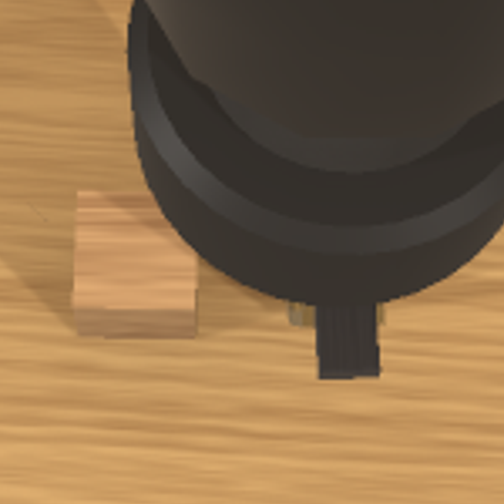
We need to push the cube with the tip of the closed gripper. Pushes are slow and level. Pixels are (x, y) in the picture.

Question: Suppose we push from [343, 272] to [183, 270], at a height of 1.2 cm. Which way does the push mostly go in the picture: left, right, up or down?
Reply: left

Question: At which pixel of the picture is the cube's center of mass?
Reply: [137, 266]

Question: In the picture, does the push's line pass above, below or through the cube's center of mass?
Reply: Through it

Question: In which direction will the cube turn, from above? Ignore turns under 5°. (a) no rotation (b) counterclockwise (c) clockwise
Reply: a
